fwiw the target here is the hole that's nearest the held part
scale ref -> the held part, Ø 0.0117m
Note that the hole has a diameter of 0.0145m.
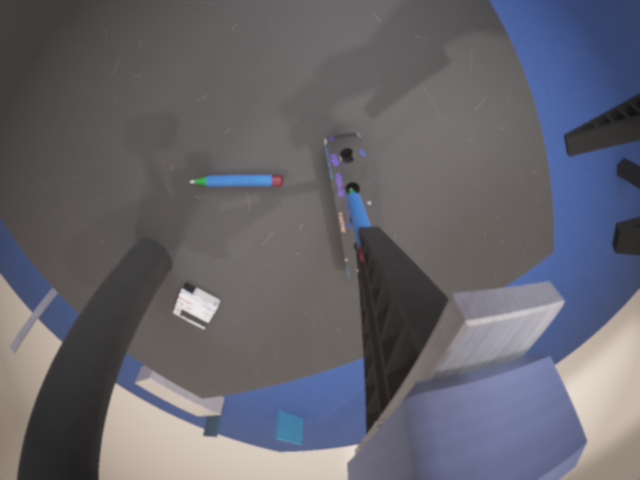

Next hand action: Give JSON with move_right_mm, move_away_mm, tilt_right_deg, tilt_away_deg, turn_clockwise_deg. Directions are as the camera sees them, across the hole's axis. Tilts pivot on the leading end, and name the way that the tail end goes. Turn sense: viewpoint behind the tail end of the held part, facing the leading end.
{"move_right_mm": 1.6, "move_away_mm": 2.4, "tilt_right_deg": 0, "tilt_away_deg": 0, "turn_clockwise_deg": 0}
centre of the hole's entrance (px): [352, 189]
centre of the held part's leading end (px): [350, 188]
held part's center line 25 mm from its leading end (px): [354, 199]
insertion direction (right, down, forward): [0.00, -0.54, 0.84]
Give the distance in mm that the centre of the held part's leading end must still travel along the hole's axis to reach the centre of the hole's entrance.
Hard to tell at this size: probably 0 to 15 mm. A closer look would settle it.
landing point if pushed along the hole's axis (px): [350, 187]
